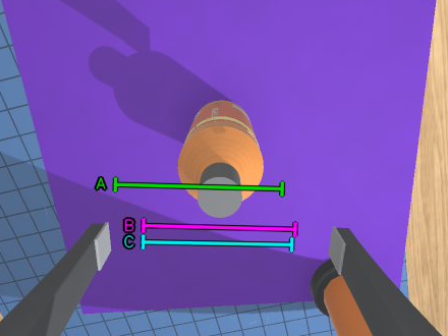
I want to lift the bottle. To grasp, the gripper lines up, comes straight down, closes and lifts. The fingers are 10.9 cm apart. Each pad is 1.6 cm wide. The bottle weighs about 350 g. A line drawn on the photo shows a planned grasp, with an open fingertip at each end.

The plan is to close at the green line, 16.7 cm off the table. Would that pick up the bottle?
Yes.
